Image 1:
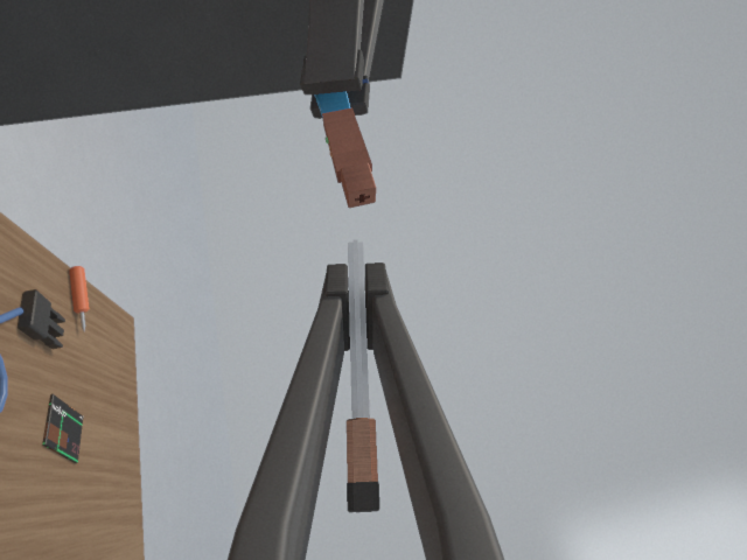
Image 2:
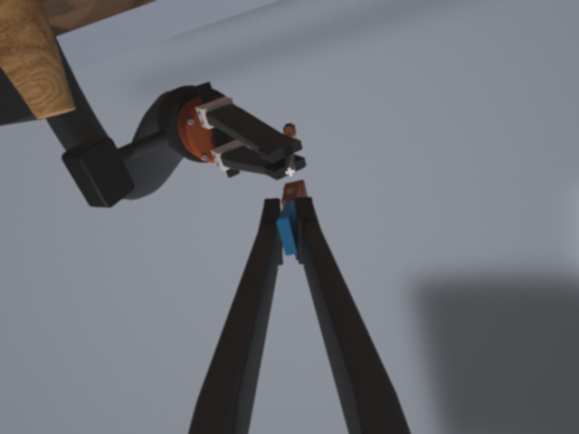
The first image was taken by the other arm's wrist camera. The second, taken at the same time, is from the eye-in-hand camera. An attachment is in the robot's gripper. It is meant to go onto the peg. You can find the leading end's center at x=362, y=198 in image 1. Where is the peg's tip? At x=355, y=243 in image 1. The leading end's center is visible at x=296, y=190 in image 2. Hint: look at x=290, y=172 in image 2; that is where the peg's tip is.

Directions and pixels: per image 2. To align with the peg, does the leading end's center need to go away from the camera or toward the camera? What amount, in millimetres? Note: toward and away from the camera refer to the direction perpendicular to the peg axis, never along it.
Toward, 2.5 mm
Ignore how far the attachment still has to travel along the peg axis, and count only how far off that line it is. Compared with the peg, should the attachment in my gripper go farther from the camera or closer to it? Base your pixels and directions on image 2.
It should go closer to the camera.
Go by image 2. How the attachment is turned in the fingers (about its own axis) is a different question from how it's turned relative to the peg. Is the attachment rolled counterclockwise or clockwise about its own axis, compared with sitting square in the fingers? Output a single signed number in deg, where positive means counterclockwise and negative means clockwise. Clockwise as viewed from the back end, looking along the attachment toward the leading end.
11
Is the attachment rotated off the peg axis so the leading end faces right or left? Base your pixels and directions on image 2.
Right
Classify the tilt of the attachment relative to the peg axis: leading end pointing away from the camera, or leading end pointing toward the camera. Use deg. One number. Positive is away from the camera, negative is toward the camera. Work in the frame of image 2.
12
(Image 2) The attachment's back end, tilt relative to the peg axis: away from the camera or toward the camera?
Toward
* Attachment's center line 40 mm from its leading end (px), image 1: x=337, y=116
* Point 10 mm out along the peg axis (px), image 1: x=354, y=218
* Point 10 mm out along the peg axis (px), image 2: x=290, y=179
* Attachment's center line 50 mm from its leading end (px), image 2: x=290, y=219
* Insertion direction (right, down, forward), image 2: [0.00, -0.51, 0.86]
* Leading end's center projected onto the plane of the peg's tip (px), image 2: x=295, y=175
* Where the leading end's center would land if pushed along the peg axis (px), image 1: x=364, y=246
